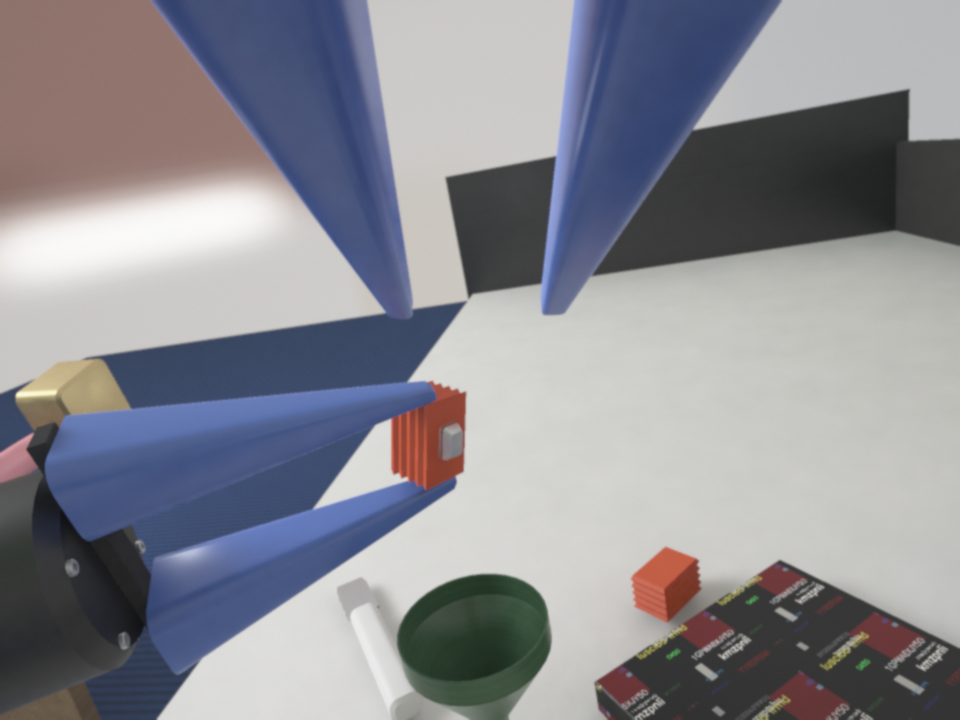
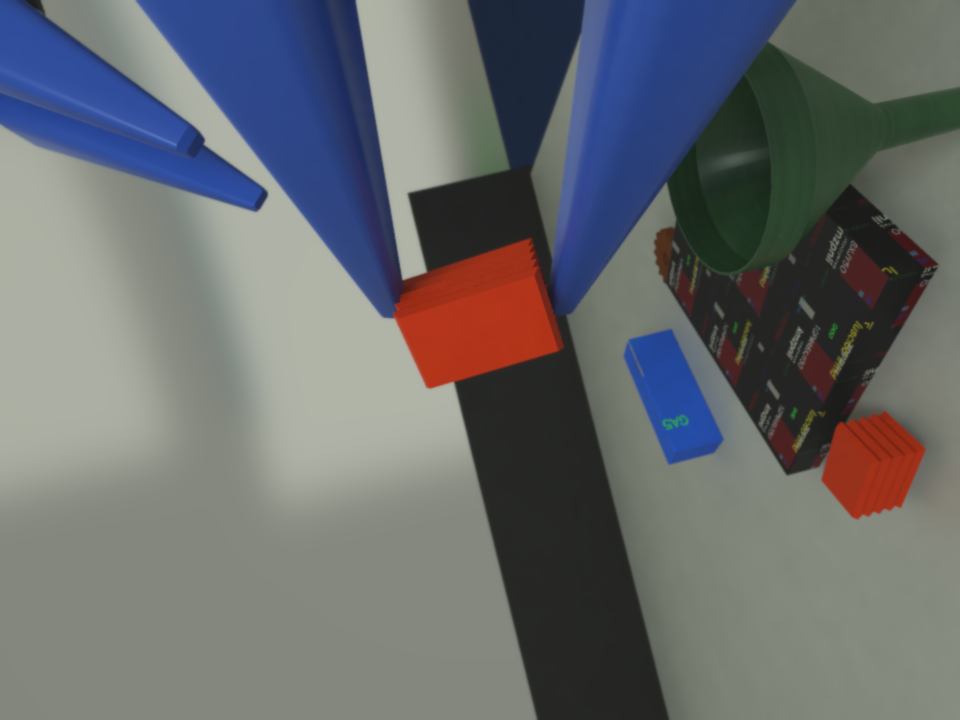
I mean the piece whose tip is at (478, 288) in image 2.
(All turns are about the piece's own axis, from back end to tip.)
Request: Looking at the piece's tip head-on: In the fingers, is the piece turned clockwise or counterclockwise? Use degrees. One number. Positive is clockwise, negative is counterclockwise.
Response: 18
